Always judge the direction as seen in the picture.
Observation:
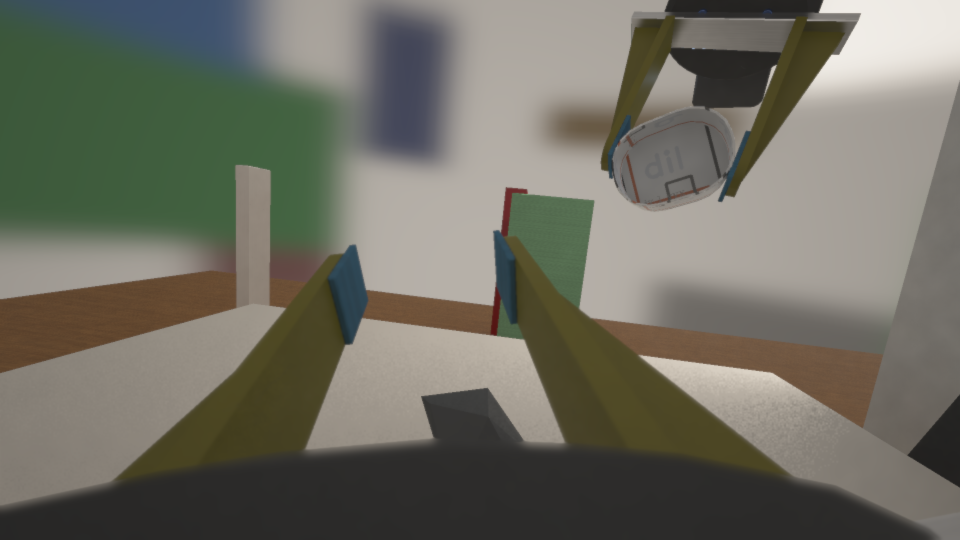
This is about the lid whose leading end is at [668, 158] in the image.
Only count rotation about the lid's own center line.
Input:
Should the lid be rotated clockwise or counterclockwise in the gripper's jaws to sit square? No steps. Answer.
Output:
clockwise
